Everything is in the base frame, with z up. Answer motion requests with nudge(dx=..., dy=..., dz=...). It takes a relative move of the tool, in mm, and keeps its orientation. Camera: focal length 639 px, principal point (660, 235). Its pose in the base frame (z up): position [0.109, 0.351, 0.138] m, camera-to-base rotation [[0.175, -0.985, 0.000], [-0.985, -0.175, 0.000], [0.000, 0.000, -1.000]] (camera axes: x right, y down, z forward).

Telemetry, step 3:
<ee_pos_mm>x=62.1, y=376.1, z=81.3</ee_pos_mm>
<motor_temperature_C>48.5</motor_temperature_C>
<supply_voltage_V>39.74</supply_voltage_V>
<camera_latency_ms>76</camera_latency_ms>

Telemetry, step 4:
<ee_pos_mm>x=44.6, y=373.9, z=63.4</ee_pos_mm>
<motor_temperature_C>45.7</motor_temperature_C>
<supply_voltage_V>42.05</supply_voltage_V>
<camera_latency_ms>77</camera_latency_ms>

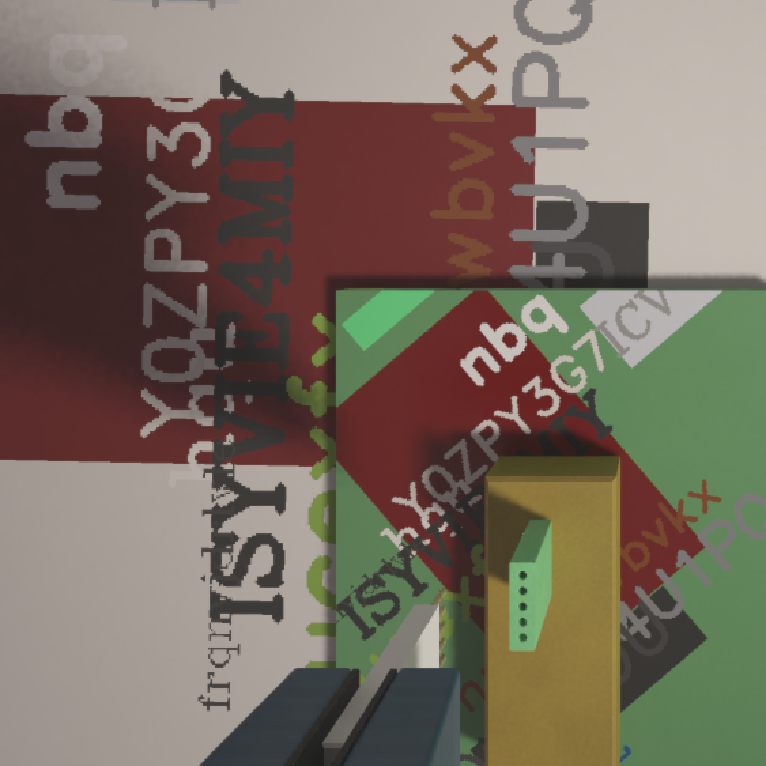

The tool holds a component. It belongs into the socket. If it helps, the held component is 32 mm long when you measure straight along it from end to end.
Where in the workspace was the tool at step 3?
x=62.1, y=376.1, z=81.3

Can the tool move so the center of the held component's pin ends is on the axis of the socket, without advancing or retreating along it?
nudge(dx=1.0, dy=-10.8, dz=0.0)
